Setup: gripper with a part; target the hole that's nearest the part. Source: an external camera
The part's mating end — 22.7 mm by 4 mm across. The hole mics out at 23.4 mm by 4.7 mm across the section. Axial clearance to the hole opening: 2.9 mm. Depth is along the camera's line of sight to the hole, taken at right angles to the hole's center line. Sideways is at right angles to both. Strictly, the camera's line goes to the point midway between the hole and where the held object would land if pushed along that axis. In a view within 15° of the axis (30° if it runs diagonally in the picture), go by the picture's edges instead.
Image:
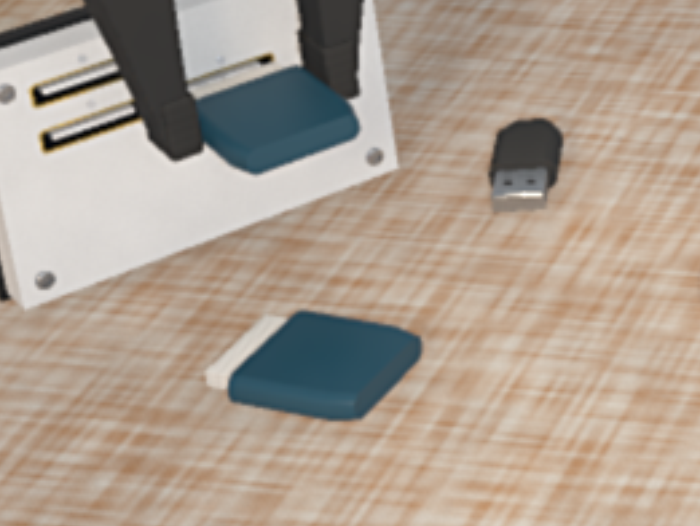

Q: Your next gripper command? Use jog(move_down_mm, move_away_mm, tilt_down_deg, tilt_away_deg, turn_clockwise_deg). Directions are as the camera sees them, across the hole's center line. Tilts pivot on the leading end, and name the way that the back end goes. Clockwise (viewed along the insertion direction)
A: jog(0.0, 0.0, 0, 0, 0)
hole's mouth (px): (224, 80)
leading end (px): (229, 84)
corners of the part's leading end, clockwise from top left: (180, 93), (275, 60), (278, 76), (183, 109)
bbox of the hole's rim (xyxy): [172, 54, 274, 106]
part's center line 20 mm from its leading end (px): (269, 116)
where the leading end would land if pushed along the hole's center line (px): (224, 80)
